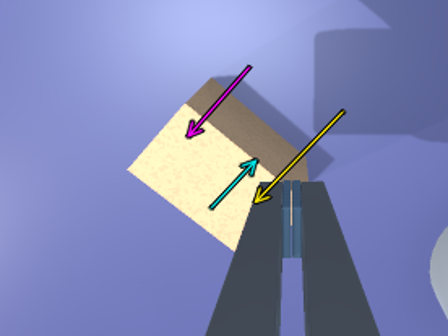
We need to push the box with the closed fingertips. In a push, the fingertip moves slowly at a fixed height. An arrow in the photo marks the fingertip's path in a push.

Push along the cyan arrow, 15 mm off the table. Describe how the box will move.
It slides, and turns counterclockwise by about 40° (seen from above).
